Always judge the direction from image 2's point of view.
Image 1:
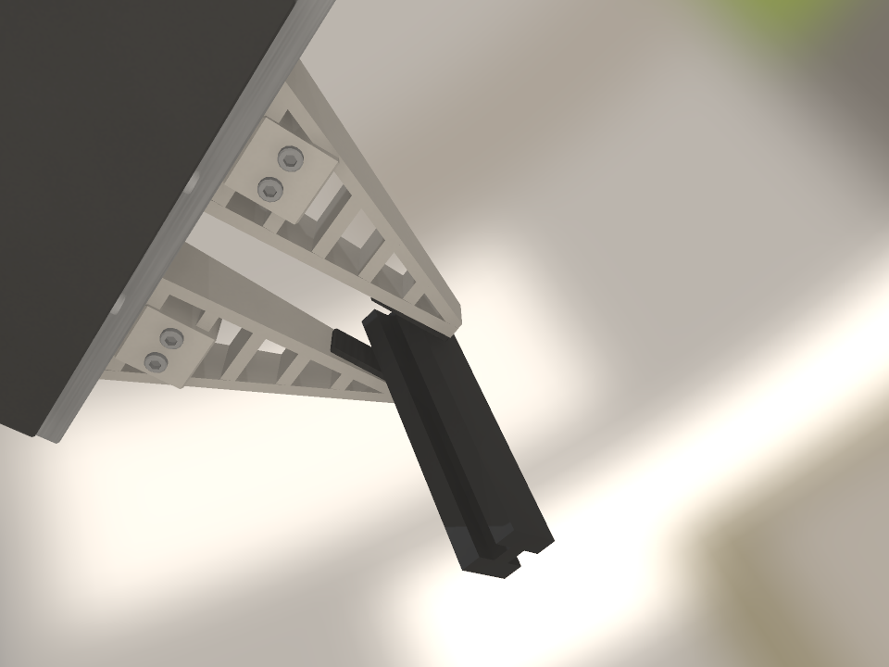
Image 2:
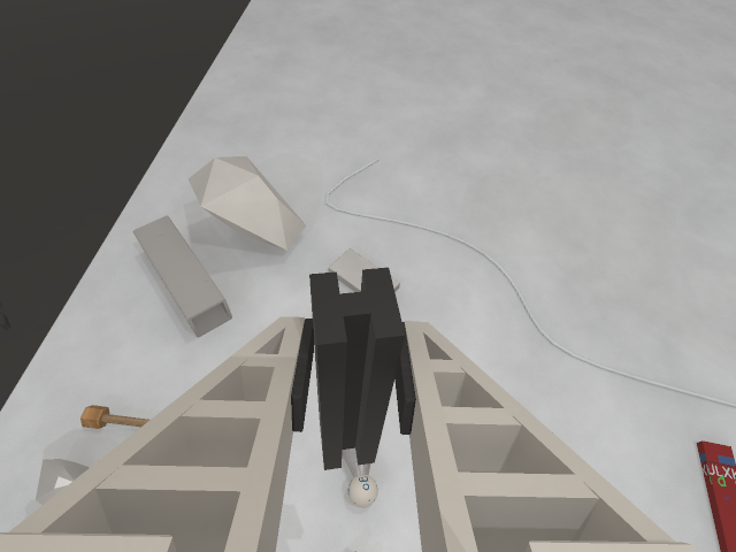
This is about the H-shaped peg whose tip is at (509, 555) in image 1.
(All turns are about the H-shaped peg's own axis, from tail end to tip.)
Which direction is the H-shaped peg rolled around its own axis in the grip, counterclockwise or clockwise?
counterclockwise

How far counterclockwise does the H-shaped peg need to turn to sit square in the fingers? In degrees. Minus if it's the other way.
-9
